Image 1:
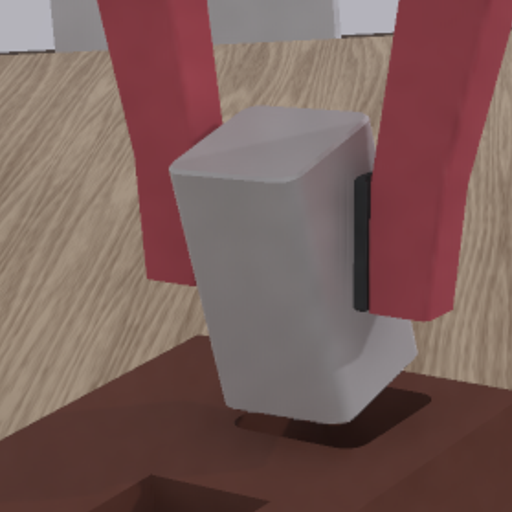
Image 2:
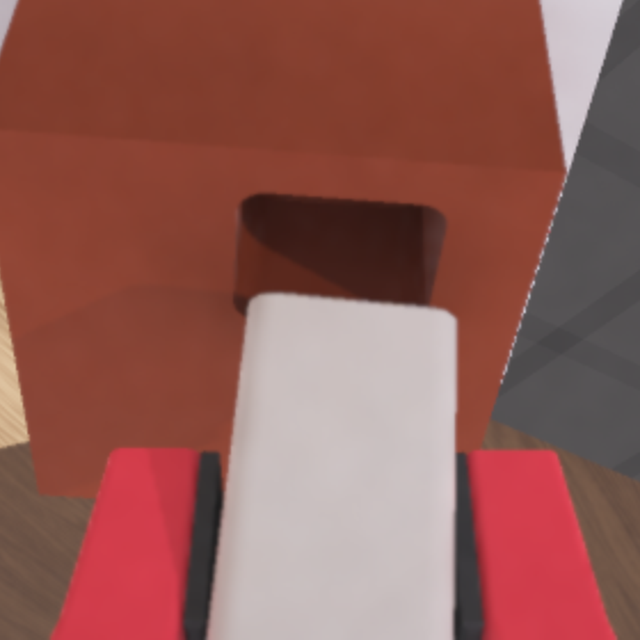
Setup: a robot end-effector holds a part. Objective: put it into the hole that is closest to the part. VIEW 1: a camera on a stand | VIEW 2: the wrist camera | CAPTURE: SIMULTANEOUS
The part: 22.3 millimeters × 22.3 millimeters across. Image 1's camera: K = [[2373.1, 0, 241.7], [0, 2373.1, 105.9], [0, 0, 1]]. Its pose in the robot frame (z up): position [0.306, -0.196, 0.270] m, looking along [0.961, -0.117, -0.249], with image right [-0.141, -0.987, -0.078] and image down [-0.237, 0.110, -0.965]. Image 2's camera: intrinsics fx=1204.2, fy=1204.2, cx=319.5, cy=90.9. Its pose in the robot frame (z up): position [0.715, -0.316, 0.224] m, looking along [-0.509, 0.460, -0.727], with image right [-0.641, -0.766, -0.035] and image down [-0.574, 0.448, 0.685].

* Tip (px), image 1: [322, 379]
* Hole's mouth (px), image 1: [333, 410]
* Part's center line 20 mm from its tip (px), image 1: [295, 258]
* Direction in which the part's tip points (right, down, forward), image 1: [0.21, 0.91, 0.37]
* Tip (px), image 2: [347, 342]
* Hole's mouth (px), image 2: [335, 265]
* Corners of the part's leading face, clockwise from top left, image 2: [254, 290], [455, 309], [429, 388], [252, 371]
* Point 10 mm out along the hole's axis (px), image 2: [333, 339]
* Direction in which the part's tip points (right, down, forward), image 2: [0.08, -0.80, 0.59]
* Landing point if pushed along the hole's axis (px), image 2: [348, 292]
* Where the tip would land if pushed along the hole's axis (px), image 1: [325, 424]

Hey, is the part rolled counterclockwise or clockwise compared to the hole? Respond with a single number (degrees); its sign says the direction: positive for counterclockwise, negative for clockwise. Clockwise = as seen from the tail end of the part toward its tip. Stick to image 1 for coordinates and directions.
0

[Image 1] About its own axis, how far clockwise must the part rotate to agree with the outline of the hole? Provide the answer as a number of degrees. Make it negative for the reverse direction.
0

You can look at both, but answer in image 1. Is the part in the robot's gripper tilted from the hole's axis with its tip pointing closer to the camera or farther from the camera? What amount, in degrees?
7° farther

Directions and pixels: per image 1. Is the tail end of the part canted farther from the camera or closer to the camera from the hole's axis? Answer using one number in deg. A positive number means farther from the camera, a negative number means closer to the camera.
-7

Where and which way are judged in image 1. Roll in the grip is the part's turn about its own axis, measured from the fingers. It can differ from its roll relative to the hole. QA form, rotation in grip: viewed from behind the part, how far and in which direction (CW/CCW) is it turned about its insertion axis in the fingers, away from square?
4° CW

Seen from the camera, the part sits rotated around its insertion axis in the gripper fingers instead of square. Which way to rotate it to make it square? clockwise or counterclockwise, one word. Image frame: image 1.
counterclockwise

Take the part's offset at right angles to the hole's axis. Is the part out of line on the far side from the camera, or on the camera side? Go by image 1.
On the camera side, 5.0 mm.

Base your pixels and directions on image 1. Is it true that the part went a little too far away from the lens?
No

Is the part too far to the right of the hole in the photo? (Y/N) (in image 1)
N

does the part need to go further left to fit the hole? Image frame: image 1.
no

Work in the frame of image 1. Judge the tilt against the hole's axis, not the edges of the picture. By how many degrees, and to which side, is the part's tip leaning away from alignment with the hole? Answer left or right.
7 degrees, right

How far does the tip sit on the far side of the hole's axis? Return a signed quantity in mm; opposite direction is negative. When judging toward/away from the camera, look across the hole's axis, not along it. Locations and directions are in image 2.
4.9

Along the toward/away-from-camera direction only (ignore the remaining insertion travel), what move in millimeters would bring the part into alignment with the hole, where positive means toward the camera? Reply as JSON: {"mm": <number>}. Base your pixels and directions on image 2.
{"mm": 4.9}

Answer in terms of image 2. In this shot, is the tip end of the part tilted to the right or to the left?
It's tilted to the right.

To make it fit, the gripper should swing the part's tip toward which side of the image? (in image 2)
Left
